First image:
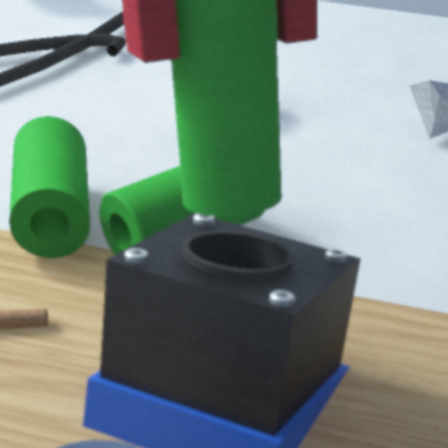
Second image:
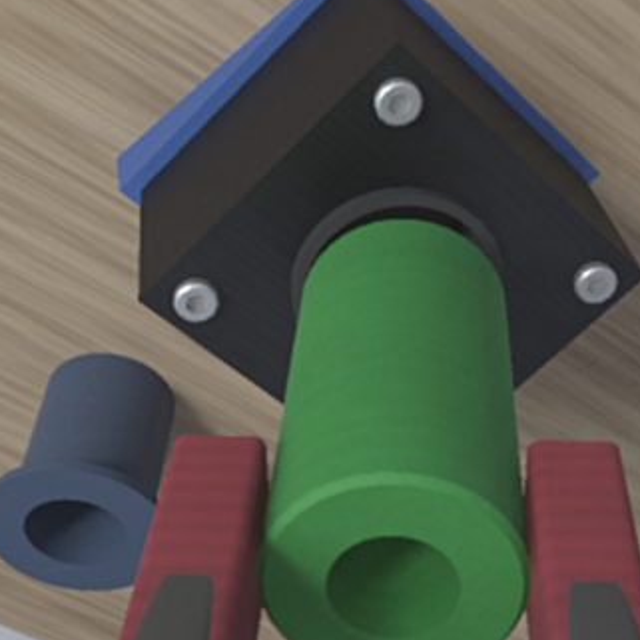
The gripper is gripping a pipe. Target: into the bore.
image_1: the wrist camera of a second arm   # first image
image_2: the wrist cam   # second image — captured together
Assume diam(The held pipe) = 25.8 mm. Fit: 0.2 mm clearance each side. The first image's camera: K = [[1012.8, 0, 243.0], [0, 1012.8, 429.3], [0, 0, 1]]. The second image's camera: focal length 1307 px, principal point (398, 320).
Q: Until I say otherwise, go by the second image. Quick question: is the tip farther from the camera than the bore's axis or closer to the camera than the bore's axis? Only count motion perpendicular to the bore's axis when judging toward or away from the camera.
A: closer

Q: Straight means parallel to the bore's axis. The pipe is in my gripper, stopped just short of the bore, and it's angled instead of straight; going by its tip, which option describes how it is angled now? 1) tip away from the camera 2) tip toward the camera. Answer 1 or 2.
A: 1

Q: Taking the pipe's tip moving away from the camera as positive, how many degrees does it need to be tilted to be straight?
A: -4°
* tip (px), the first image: (232, 198)
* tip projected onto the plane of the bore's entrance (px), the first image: (227, 244)

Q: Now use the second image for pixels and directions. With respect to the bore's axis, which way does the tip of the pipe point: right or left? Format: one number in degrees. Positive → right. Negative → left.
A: 10

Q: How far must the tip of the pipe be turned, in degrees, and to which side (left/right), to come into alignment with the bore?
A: 10 degrees, left
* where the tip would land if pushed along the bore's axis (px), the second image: (388, 263)
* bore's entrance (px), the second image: (399, 291)
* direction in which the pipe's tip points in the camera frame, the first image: [0.05, 0.84, 0.54]
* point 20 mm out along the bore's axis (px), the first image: (247, 175)
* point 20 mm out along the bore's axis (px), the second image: (424, 373)
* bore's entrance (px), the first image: (238, 250)
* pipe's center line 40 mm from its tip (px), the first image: (223, 36)
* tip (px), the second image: (403, 311)
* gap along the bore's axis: 12.4 mm

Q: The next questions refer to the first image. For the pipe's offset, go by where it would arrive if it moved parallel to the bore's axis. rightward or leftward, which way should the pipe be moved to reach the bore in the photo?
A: rightward

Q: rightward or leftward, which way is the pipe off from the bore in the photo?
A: leftward
